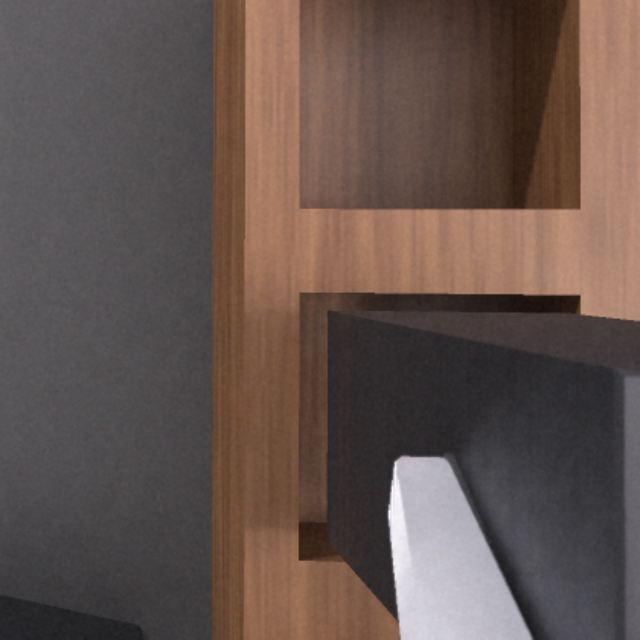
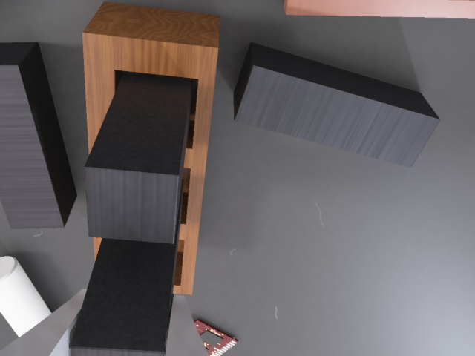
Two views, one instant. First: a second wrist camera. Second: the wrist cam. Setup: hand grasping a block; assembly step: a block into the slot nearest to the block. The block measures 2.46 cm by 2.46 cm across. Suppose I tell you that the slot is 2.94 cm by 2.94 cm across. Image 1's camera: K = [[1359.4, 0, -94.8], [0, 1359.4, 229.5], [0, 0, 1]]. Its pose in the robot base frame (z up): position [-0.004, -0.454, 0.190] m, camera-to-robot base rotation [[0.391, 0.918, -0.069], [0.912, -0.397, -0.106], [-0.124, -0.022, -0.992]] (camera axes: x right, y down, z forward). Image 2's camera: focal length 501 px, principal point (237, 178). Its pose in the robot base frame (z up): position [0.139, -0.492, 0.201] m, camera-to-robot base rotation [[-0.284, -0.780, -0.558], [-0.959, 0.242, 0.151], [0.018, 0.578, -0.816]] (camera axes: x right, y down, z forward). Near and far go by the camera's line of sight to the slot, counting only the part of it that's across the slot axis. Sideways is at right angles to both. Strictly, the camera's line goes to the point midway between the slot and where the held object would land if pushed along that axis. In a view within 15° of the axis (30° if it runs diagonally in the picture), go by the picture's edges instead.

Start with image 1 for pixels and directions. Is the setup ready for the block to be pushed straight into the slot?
Yes. It's lined up and straight, so push it straight in.
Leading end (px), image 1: (446, 427)
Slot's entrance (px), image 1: (438, 429)
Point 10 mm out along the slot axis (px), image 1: (464, 441)
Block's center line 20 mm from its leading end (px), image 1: (504, 454)
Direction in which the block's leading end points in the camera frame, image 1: [0.13, 0.02, 0.99]
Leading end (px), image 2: (151, 200)
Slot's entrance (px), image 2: (152, 194)
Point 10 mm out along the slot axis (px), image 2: (149, 209)
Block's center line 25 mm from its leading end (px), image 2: (143, 242)
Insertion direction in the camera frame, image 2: [-0.02, -0.58, 0.82]
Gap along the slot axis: 4 mm
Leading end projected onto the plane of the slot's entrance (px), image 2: (152, 195)
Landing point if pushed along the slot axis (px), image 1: (437, 423)
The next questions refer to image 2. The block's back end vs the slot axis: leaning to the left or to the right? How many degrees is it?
0°
